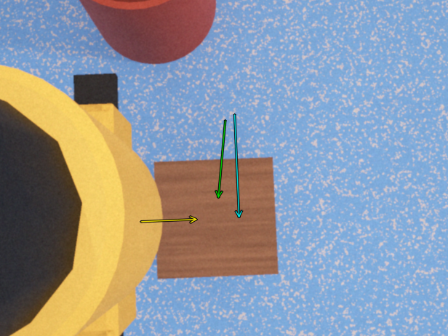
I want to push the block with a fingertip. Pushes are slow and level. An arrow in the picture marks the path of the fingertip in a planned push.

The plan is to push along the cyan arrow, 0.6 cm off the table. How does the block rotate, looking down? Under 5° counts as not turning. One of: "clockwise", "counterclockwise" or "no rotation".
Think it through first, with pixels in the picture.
The push goes from [234, 114] to [239, 216].
In the picture, it goes mostly down.
The center of mass is at [216, 218].
The push's line passes right of the center of mass.
Pushing down, right of the center of mass, turns it clockwise.
Answer: clockwise
